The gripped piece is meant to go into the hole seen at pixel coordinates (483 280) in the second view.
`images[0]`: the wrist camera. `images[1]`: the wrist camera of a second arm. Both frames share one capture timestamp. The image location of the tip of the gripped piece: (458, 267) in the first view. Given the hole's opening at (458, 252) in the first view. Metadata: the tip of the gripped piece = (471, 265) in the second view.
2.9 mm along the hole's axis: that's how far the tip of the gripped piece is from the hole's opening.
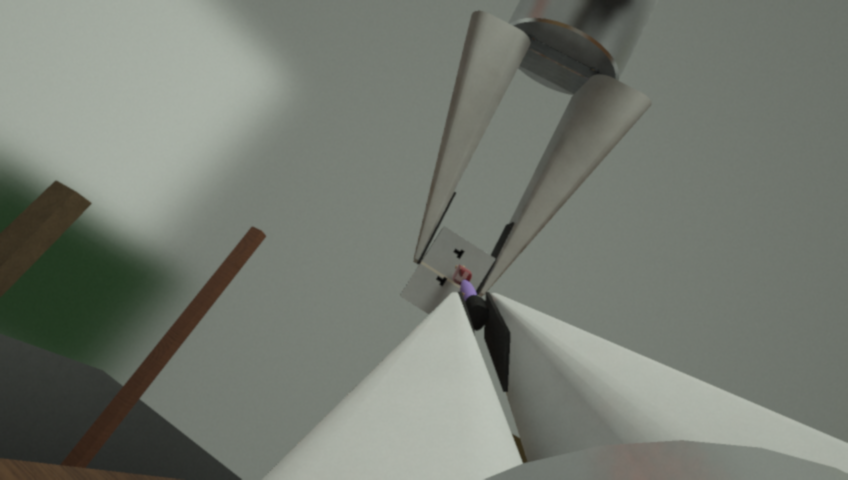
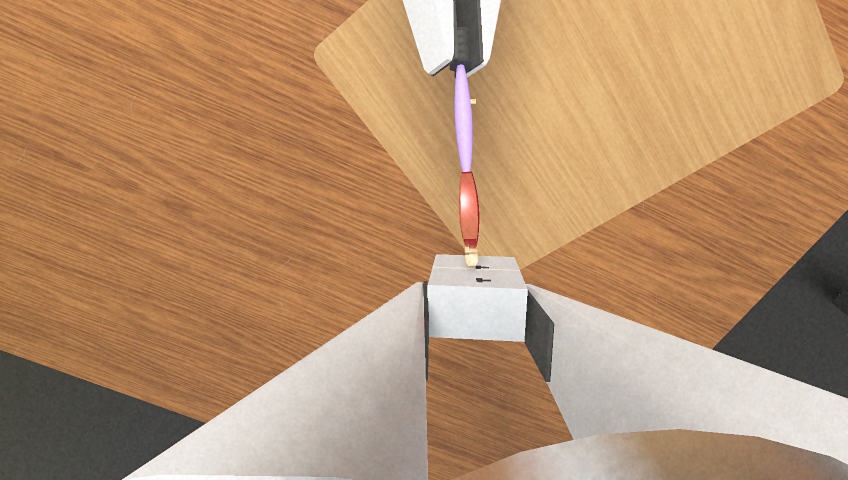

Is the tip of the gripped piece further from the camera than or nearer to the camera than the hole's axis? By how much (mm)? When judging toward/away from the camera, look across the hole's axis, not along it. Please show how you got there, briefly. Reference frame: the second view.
Tip at (471, 265), hole at (483, 280)
Gap along the axis ≈ 2.9 mm
Pushed straight in, it lands at (471, 274)
Its miss has a component of 5.2 px further from the camera
Scale that way ≈ 0.9 px/mm
Offset = 5.2 / 0.9 = 5.8 mm
Final answer: 5.8 mm further

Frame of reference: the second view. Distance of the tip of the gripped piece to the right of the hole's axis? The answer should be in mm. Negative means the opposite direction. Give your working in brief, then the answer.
Tip at (471, 265), hole at (483, 280)
Gap along the axis ≈ 2.9 mm
Pushed straight in, it lands at (471, 274)
Its miss has a component of 12.4 px to the left
Scale that way ≈ 3.28 px/mm
Offset = 12.4 / 3.28 = 3.8 mm
Final answer: -3.8

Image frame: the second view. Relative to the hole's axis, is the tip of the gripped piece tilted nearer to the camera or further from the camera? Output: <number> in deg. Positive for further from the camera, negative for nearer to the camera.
-12

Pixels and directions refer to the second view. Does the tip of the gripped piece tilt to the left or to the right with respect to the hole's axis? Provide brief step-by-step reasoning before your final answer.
Tip at (471, 265)
50 mm back along its center line: (462, 106)
If it were straight, that would be at (478, 99)
The difference has a component of 16.0 px to the left
At about 3.32 px/mm, that's 16.0 / 3.32 = 4.8 mm
Its tail end leans asin(4.8 / 50) = 6° that way, so its tip points to the right
Final answer: right
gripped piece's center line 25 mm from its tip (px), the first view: (463, 280)
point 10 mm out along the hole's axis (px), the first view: (460, 251)
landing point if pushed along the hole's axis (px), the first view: (458, 267)

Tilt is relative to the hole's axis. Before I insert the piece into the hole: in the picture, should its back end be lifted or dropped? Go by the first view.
Lifted

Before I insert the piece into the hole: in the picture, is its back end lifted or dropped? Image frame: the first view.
Dropped
